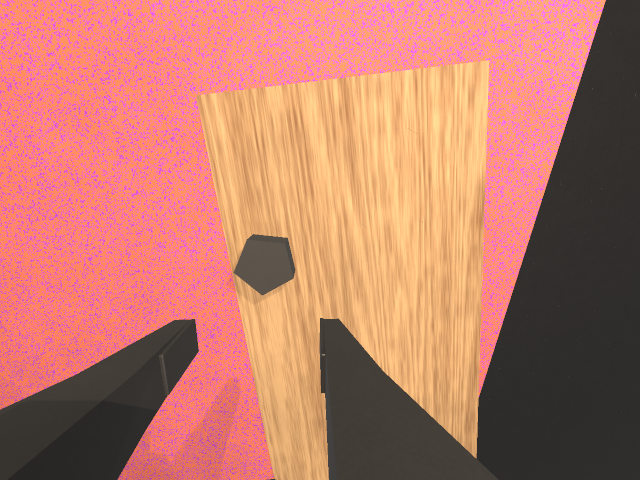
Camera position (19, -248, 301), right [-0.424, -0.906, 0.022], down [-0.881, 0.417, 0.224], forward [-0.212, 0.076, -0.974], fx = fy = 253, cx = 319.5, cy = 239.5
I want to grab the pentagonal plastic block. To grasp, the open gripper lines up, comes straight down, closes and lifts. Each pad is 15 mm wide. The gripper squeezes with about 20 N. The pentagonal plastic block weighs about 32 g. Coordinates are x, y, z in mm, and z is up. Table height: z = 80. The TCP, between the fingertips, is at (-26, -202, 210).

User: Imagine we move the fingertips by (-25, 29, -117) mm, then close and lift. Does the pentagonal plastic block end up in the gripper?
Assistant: No.

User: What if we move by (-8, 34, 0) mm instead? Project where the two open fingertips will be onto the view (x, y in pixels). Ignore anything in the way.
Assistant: (136, 381) and (254, 379)

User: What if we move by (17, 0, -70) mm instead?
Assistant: (231, 250) and (306, 250)

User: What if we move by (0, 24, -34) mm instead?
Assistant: (187, 314) and (279, 314)
